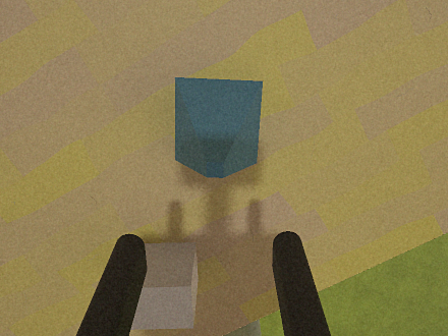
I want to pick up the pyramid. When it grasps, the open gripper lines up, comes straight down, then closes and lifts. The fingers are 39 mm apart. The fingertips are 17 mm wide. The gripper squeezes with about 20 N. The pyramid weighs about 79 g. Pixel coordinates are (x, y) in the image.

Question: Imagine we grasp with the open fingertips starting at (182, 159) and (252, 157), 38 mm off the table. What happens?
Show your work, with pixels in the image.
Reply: Way in: clear.
The fingers overlap it by 43 mm from their tips.
Width at the pads: 31 mm
Once gripped, the pads press on it about 15° from head-on.
Weight: about 79 g
Center of mass: (217, 132), 9 mm horizontally from the middle of where it's gripped
The pads can hold that.
Answer: It's held firmly, and lifts cleanly.
